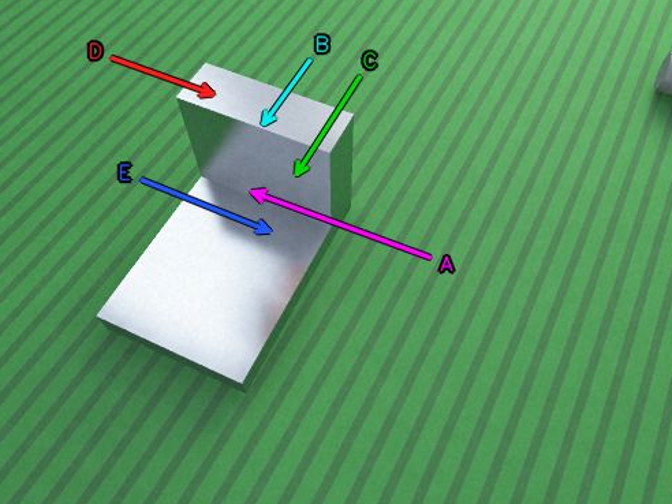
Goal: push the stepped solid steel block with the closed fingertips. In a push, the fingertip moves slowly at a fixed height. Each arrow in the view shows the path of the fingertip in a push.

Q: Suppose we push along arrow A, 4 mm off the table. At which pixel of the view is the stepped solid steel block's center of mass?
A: (251, 206)

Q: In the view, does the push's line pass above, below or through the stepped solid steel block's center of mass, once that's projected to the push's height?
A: Above it

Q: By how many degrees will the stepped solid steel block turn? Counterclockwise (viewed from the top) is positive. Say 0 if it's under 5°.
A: 33
